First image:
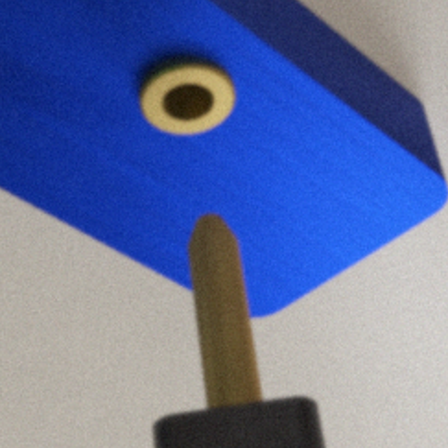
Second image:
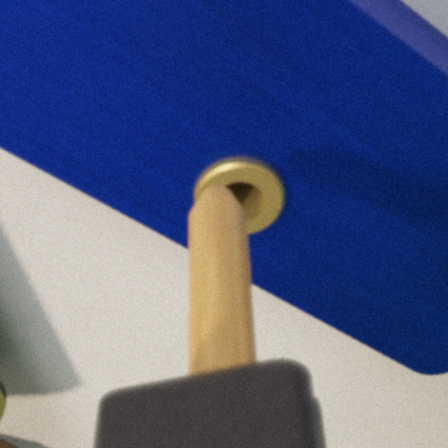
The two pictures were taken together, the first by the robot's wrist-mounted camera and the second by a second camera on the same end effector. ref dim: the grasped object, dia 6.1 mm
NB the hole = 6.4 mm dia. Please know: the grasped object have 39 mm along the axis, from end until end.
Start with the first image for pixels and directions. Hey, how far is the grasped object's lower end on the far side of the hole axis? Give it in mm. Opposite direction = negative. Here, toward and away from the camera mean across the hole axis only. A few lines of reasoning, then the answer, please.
The first image: tip at (209, 222), hole at (188, 102)
The second image: tip at (216, 197), hole at (239, 202)
Let g be the gap along the axis, d the offset away from the first image's camera, and s the offset to the right in the first image
s ≈ 0.6 mm
In the first image it looks 14.4 mm out along the axis: 0.7 g + 0.71 d = 14.4
In the second image it looks -0.6 mm out along the axis: 0.61 g - 0.78 d + 0.16 s = -0.6
Solving: g = 11.0 mm, d = 9.5 mm
Answer: 9.5

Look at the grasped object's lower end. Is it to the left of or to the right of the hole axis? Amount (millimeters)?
right, 0.6 mm

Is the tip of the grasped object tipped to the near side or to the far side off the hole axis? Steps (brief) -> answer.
Tip at (209, 222)
20 mm back along its center line: (228, 358)
If it were straight, that would be at (229, 362)
The difference has a component of 4.0 px to the near side
At about 5.05 px/mm, that's 4.0 / 5.05 = 0.8 mm
Its back end leans asin(0.8 / 20) = 2° that way, so its tip points to the far side
Answer: far side

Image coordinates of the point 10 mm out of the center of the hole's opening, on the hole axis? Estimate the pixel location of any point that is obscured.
(196, 164)

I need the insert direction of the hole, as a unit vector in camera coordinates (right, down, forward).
[-0.14, -0.78, 0.61]

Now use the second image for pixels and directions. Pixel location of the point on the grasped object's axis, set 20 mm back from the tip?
(221, 337)

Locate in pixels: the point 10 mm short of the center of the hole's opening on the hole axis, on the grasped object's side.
(242, 254)

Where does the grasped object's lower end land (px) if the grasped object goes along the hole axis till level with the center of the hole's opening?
(215, 142)

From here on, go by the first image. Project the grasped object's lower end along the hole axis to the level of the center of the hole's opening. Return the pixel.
(200, 155)
